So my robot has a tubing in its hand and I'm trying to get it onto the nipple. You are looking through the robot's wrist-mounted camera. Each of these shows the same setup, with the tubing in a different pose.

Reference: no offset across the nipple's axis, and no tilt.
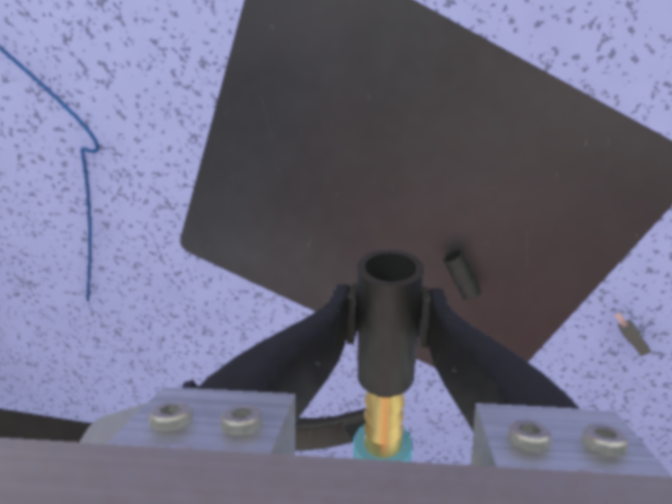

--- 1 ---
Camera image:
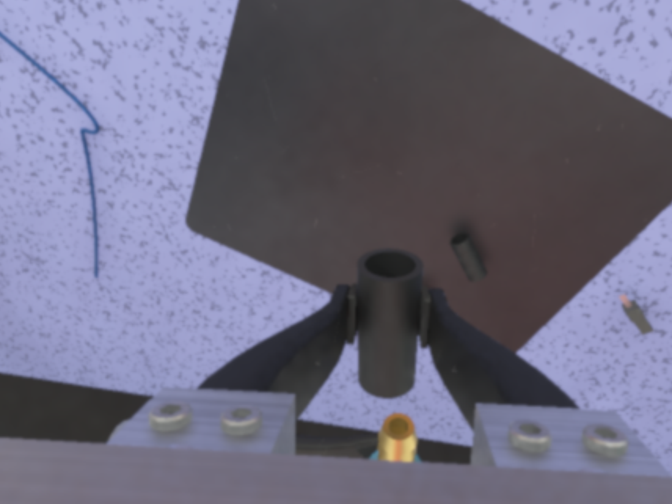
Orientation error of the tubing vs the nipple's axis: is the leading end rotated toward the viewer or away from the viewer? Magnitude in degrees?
9° toward

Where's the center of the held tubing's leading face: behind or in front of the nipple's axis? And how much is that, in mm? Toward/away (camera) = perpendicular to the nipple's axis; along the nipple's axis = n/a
3.2 mm behind

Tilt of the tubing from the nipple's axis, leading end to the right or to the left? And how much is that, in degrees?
1° right
